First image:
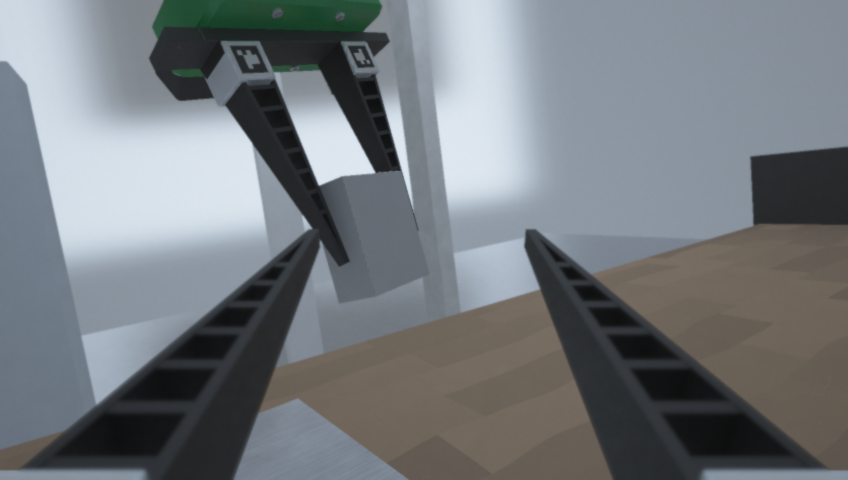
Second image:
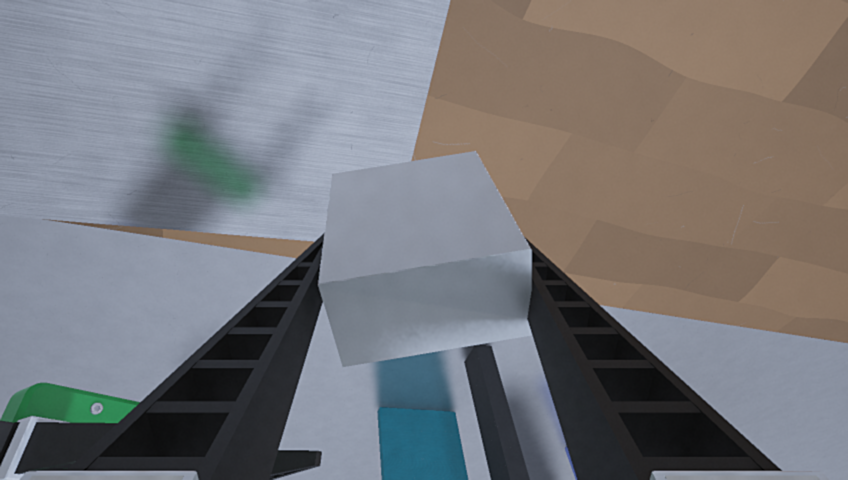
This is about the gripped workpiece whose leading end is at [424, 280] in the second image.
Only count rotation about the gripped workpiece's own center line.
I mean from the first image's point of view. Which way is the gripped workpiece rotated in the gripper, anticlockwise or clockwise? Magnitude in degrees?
6° clockwise
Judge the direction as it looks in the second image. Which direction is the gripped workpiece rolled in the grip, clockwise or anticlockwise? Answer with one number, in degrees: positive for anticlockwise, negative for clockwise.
6
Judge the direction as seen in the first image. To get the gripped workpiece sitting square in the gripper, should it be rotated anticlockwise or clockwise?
Anticlockwise
